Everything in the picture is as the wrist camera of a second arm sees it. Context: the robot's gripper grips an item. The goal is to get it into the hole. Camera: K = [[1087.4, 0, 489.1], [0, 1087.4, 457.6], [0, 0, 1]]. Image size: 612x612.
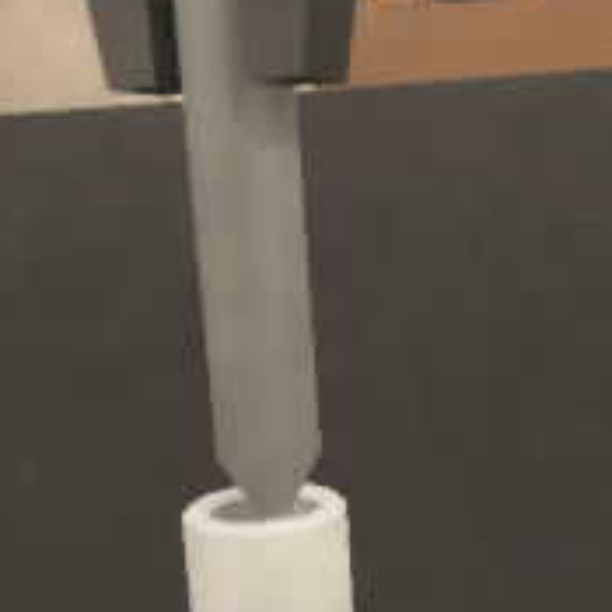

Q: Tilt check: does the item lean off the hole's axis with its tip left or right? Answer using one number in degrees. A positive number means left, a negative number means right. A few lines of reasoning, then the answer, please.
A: Tip at (274, 511)
30 mm back along its center line: (233, 25)
If it were straight, that would be at (235, 25)
The difference has a component of 1.6 px left
At about 17.39 px/mm, that's 1.6 / 17.39 = 0.1 mm
Its rear end leans asin(0.1 / 30) = 0° that way
Final answer: 0
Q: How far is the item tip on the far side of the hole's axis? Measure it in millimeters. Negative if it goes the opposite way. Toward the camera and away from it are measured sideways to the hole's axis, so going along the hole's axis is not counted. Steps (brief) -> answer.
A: Tip at (274, 511), hole at (264, 503)
Gap along the axis ≈ 0.2 mm
Pushed straight in, it lands at (274, 513)
Its miss has a component of 10.4 px to the near side
Scale that way ≈ 4.31 px/mm
Offset = 10.4 / 4.31 = 2.4 mm
Final answer: -2.4
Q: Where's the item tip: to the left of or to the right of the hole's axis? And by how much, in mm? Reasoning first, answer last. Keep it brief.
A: Tip at (274, 511), hole at (264, 503)
Gap along the axis ≈ 0.2 mm
Pushed straight in, it lands at (274, 513)
Its miss has a component of 8.7 px right
Scale that way ≈ 15.24 px/mm
Offset = 8.7 / 15.24 = 0.6 mm
Final answer: right, 0.6 mm
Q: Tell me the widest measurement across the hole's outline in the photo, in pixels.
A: 111 px
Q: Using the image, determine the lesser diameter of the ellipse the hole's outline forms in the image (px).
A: 31 px
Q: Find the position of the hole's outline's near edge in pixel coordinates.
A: (265, 519)
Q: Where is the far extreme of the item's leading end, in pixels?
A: (273, 506)
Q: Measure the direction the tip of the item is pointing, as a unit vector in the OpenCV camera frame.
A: [0.03, 0.97, 0.26]
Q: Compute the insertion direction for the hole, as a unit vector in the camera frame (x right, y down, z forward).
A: [0.03, 0.97, 0.25]
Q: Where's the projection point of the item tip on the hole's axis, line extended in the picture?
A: (264, 501)
